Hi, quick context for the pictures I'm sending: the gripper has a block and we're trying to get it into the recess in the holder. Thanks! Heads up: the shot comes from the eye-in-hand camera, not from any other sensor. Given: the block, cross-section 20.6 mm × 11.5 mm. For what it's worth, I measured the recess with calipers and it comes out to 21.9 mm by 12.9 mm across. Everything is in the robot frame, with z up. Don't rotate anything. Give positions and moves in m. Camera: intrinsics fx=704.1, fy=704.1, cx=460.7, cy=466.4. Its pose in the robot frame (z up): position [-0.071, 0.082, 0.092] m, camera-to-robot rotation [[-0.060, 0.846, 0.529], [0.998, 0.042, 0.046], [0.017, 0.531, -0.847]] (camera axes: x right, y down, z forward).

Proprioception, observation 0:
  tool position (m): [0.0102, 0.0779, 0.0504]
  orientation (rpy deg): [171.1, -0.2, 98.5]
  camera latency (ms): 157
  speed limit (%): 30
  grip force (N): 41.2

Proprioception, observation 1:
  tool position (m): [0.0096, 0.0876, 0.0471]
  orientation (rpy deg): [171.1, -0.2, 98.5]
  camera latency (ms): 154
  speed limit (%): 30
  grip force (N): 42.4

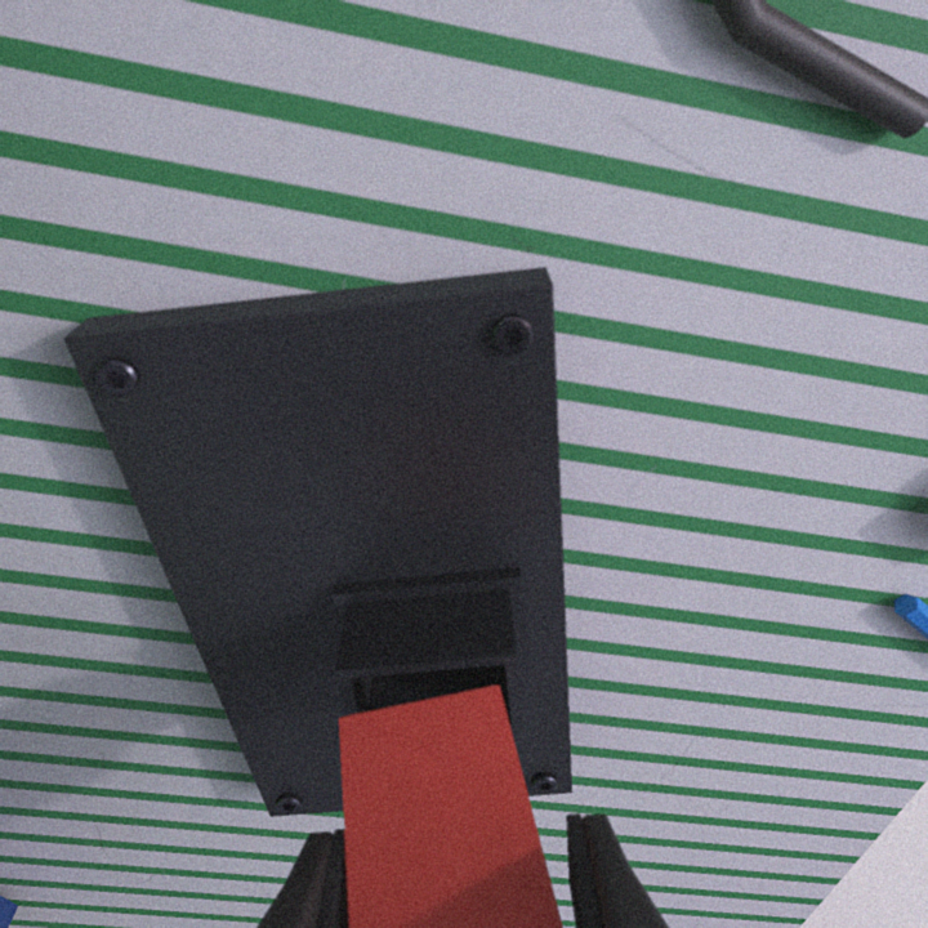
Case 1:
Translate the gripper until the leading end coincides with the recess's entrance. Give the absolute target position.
[0.0139, 0.0888, 0.0401]
